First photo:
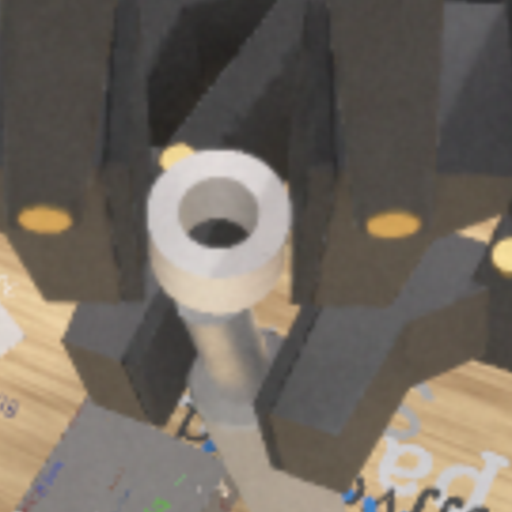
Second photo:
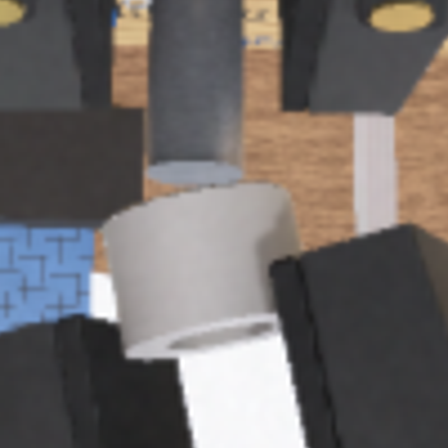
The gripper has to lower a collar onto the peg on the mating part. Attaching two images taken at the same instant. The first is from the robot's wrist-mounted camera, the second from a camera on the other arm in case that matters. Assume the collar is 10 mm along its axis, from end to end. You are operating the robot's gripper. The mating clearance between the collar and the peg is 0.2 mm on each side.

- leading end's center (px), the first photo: [218, 252]
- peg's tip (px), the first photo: [210, 294]
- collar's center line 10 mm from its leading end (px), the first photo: [218, 214]
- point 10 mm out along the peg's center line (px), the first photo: [193, 253]
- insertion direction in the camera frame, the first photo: [0.18, 0.49, 0.85]
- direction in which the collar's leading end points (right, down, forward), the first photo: [-0.01, 0.42, 0.91]
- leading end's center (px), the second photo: [195, 210]
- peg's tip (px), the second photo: [194, 174]
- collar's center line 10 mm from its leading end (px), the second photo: [220, 332]
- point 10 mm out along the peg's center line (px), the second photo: [192, 293]
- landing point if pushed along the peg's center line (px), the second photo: [196, 162]
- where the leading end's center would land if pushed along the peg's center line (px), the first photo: [224, 268]
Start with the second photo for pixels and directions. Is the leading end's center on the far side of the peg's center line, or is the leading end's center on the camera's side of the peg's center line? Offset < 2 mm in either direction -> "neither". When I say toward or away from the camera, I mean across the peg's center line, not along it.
camera's side
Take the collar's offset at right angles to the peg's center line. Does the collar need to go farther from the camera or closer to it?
Farther from the camera, by 3.7 mm.
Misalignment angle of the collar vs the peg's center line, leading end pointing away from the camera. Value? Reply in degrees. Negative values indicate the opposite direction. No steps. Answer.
0
